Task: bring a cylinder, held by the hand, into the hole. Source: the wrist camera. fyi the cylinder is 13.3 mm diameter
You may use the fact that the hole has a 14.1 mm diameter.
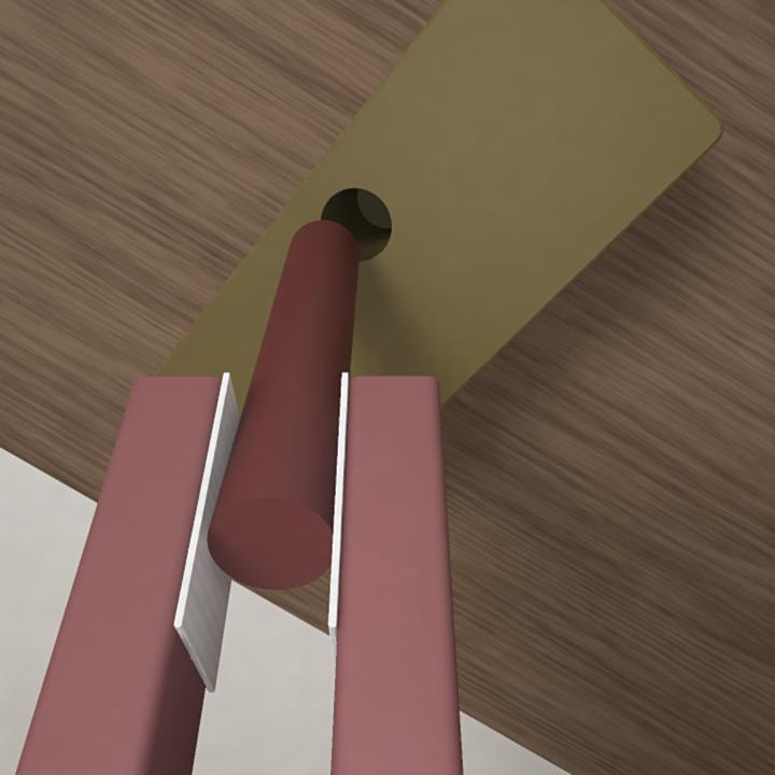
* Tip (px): [324, 253]
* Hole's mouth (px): [355, 225]
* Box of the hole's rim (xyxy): [320, 188, 391, 261]
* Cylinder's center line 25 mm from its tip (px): [313, 315]
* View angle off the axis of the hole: 15.9°
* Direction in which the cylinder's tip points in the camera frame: [0.00, -0.55, 0.84]
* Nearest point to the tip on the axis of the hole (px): [350, 230]
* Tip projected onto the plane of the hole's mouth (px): [330, 248]

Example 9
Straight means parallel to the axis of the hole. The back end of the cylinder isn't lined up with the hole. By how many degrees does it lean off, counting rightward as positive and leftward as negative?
+9.5°

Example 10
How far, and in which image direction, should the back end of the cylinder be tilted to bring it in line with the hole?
9.5° to the left

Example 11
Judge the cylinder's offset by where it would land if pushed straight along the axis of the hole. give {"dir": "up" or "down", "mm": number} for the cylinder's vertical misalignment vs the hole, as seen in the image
{"dir": "down", "mm": 4.6}

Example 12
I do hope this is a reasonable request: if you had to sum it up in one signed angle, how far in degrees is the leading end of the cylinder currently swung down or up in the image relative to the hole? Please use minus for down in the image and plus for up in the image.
+10.4°
